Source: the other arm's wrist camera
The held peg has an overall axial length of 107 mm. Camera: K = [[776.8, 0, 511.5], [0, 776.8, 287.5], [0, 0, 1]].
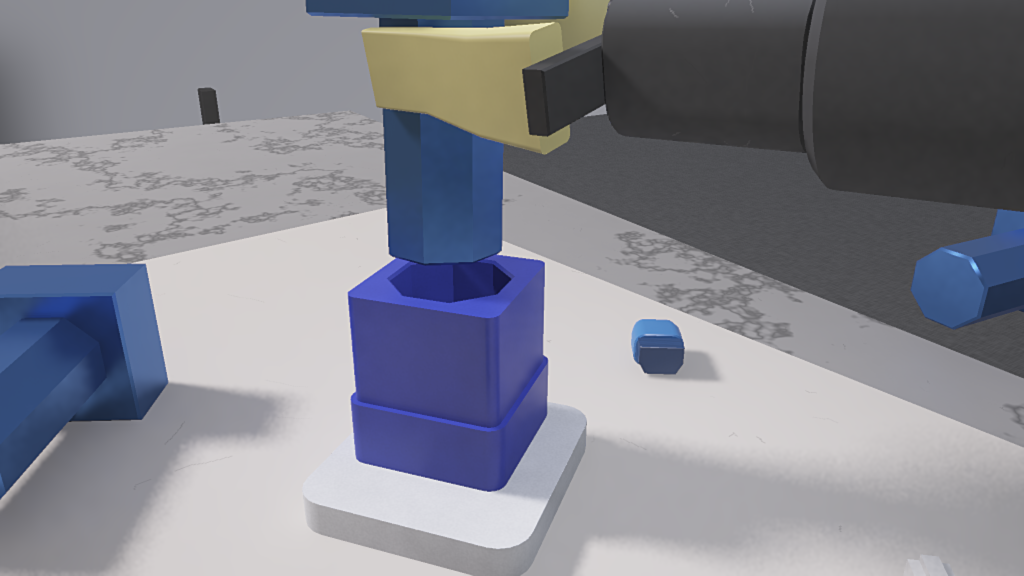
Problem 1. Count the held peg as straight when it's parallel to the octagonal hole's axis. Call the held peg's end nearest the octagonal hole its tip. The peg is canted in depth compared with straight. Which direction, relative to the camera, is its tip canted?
Toward the camera
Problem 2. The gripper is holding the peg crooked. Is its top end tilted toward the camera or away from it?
away
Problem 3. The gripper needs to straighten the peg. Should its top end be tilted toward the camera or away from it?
toward
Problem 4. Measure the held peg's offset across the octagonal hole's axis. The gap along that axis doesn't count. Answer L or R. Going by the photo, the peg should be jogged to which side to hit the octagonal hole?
R
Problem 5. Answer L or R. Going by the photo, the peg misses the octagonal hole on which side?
L
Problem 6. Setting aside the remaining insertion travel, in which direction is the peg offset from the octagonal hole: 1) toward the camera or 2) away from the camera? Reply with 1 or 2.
2
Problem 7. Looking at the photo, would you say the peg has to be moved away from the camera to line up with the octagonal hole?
No
